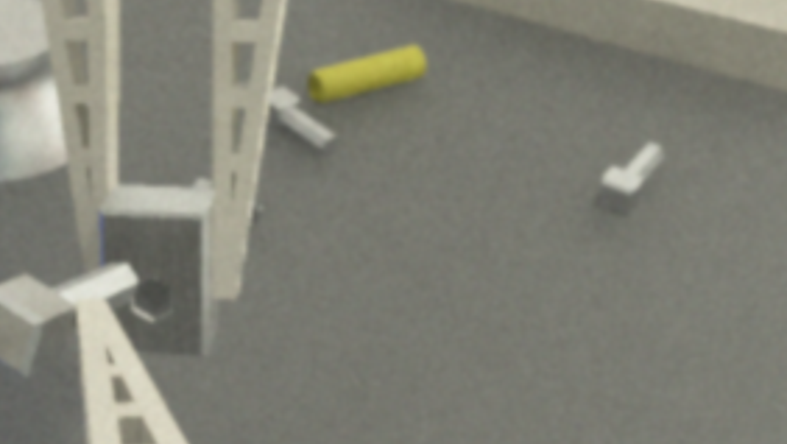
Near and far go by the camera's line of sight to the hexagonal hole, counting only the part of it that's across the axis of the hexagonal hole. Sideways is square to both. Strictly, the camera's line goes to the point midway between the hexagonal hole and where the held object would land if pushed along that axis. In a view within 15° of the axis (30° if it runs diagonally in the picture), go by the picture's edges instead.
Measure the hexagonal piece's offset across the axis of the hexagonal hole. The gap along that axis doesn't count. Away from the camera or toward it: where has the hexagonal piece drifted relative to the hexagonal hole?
Toward it
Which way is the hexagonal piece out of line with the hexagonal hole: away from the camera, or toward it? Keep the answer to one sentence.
It is out of line toward the camera.
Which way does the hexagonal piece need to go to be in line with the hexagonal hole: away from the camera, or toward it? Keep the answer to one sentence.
It needs to go away from the camera.
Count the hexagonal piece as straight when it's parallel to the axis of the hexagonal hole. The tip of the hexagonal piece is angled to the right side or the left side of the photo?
It is angled to the right side.
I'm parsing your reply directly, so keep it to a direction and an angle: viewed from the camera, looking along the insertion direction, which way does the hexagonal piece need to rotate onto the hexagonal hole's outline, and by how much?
counterclockwise 19.4°
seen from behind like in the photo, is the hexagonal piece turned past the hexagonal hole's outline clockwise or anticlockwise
clockwise
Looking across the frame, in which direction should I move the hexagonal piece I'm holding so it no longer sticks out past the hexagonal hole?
To the right.
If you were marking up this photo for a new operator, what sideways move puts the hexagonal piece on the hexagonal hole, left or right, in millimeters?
Right, 6 mm
